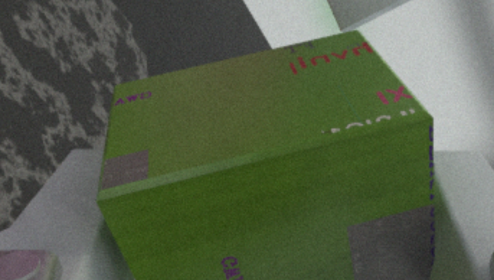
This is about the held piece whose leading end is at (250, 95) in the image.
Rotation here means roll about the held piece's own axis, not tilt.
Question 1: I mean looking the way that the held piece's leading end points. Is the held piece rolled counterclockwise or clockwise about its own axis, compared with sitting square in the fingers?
Clockwise
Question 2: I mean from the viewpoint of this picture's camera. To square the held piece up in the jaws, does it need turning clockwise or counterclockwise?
Clockwise
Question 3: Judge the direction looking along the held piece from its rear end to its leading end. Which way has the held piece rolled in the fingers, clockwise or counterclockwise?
Clockwise
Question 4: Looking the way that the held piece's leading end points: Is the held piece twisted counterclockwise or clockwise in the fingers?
Clockwise
